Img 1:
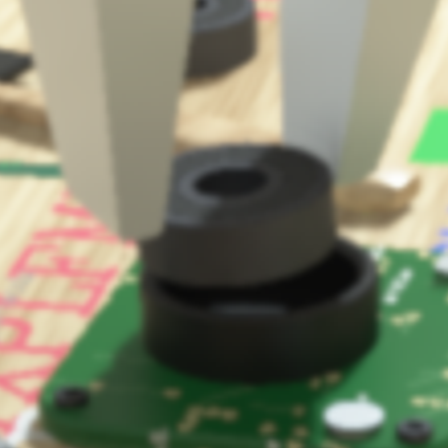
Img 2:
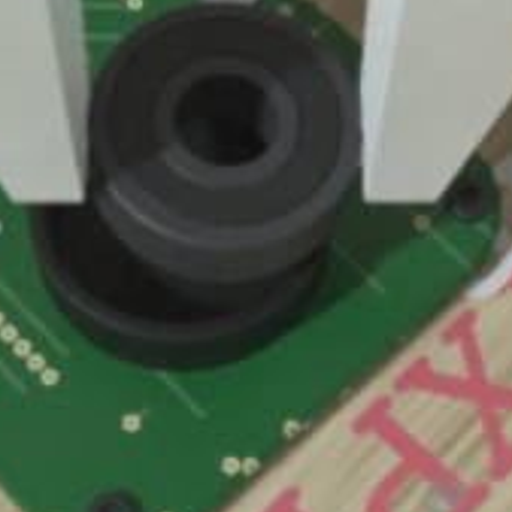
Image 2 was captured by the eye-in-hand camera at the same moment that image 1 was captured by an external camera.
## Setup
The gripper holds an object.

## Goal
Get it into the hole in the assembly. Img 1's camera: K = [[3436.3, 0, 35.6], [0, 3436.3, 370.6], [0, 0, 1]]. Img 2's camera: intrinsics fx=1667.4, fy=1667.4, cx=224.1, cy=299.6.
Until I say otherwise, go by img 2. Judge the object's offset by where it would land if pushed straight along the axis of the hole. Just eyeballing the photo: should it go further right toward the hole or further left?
It should go further left.

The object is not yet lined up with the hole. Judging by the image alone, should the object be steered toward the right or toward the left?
Toward the left

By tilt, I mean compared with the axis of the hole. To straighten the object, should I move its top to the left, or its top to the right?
Top to the left

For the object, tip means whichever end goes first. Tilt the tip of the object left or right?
Right

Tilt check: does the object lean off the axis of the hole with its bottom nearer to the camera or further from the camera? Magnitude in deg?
1 deg further

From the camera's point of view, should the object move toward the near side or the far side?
Toward the near side.

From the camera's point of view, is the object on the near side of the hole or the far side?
The far side.

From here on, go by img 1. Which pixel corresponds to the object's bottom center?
(236,240)

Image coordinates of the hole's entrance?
(258,268)

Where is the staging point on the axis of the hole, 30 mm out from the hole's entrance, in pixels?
(252,39)

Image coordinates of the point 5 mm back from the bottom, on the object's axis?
(232,203)

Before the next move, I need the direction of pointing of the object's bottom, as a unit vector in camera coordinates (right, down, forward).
[0.12, 0.88, 0.45]

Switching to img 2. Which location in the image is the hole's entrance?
(180,194)

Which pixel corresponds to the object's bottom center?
(220,159)

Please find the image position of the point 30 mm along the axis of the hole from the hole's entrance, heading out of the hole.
(172,27)

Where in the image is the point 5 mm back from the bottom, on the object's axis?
(223,134)

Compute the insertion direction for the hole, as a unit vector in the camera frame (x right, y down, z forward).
[0.00, 0.38, 0.93]

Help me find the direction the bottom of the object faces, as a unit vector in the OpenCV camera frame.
[-0.07, 0.37, 0.93]

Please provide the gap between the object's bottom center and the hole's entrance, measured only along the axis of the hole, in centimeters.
0.51

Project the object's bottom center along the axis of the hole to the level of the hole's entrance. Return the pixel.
(220,183)

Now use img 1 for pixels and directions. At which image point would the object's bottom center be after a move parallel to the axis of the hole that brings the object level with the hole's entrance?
(237,279)
